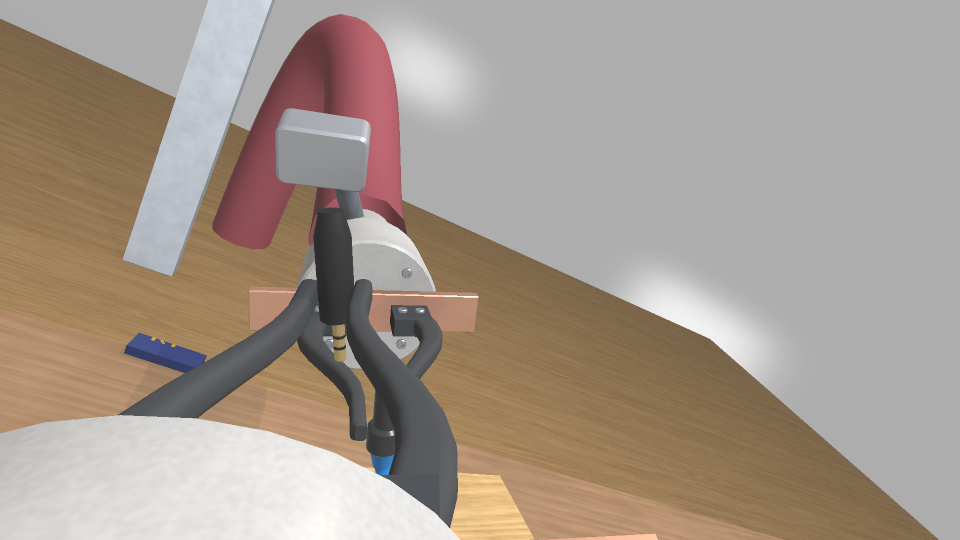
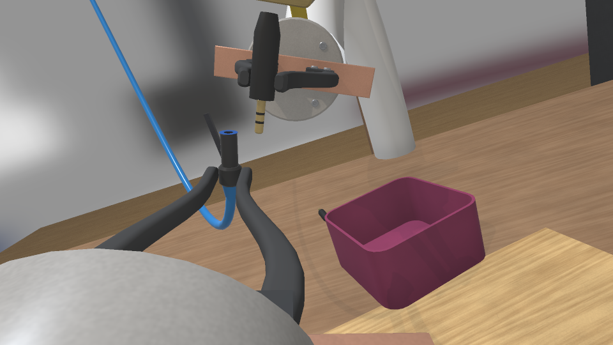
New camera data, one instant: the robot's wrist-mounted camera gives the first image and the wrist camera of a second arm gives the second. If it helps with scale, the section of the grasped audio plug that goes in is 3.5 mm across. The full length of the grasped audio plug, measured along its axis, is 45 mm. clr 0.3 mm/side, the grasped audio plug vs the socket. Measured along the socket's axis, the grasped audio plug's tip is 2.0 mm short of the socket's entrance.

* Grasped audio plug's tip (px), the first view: (340, 360)
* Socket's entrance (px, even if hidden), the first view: (388, 378)
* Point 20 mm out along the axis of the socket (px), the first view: (393, 315)
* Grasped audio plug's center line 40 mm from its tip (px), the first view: (332, 229)
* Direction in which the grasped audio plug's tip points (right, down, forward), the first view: [-0.04, 0.93, 0.36]
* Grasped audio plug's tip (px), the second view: (258, 133)
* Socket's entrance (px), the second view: (228, 132)
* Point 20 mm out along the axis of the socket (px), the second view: (226, 84)
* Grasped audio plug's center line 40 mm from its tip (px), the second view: (267, 28)
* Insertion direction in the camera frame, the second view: [-0.04, 0.93, 0.35]
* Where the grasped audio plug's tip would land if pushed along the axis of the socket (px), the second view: (258, 137)
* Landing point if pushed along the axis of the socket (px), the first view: (340, 365)
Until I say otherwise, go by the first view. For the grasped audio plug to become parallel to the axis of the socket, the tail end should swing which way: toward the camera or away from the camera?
Away
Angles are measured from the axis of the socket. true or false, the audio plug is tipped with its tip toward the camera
false
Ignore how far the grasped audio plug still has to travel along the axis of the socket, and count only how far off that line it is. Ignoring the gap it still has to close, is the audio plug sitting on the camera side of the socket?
No
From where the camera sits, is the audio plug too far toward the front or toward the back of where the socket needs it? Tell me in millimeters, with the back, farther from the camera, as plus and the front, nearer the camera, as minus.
+6.7 mm
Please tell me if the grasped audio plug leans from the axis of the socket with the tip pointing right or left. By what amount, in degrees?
Right, 5°
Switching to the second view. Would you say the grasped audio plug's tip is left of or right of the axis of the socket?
Right
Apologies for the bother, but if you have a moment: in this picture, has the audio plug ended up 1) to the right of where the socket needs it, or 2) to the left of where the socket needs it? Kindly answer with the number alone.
1
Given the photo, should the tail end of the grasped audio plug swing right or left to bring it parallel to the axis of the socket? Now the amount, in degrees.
Left, 6°
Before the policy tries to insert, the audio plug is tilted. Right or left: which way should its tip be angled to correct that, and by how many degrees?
Right, 6 degrees
